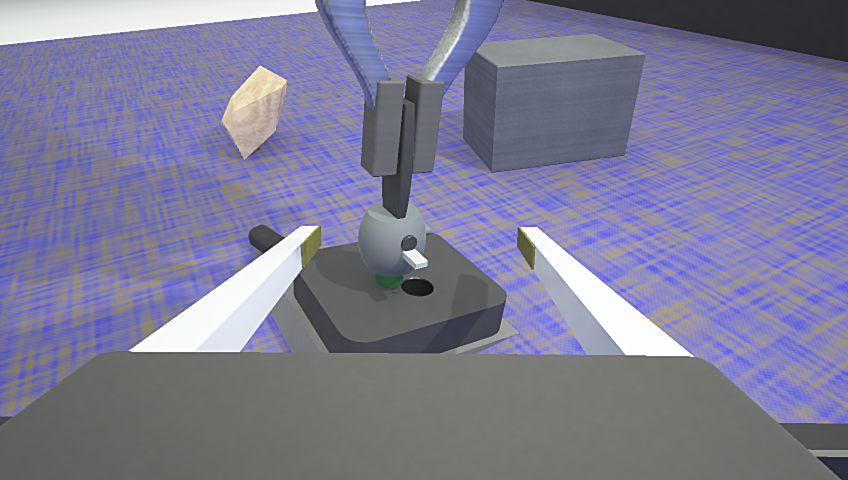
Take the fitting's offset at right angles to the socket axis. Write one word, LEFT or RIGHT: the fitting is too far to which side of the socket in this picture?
LEFT
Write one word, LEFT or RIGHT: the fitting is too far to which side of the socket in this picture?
LEFT
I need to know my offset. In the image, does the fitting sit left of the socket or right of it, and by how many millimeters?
Left of it, 10.1 mm
